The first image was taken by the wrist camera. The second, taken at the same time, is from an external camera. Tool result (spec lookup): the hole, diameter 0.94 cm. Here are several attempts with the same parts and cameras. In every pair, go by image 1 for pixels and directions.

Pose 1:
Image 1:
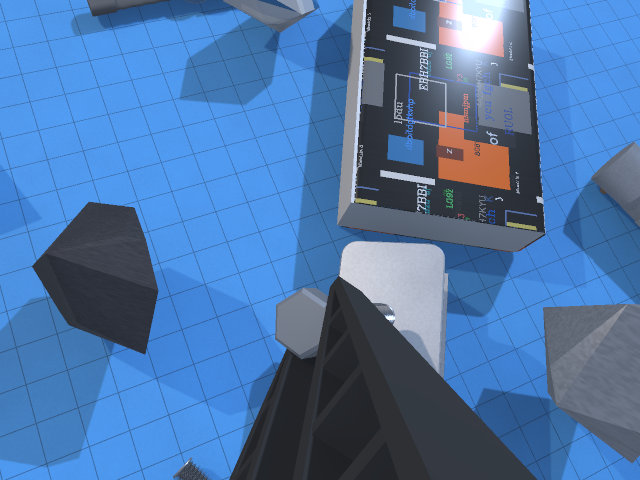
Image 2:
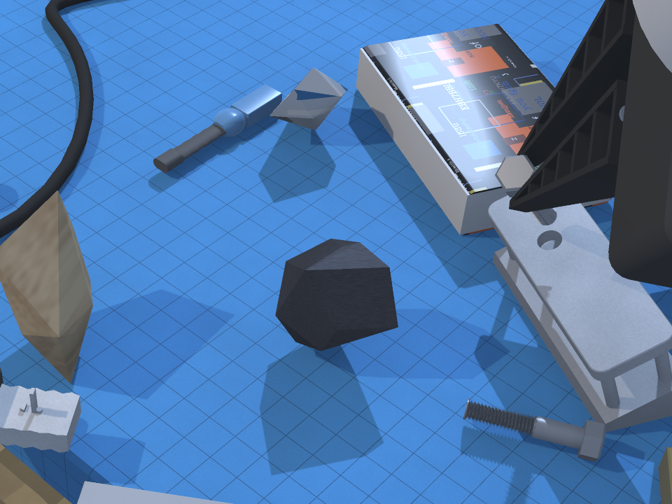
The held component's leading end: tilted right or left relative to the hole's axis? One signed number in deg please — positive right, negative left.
19

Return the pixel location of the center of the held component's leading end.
(382, 317)

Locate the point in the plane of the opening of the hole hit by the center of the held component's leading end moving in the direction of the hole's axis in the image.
(385, 326)

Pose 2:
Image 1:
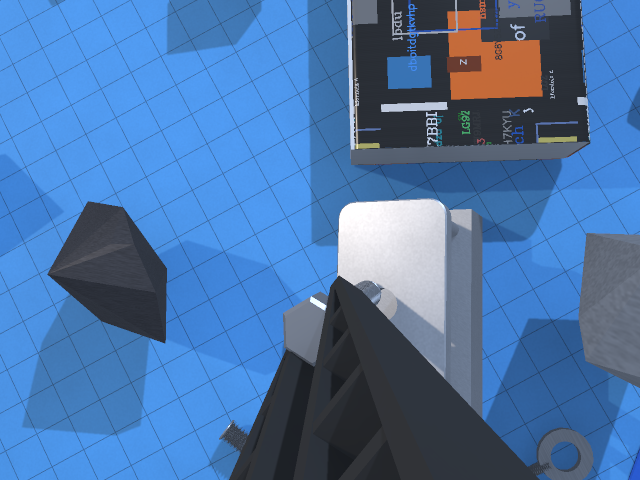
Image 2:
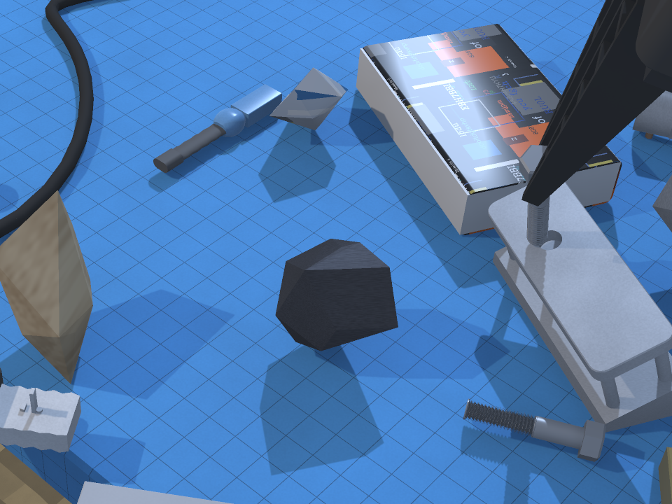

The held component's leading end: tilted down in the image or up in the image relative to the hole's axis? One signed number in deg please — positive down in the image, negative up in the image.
-10

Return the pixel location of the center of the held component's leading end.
(367, 294)

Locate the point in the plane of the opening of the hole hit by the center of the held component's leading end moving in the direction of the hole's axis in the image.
(369, 294)
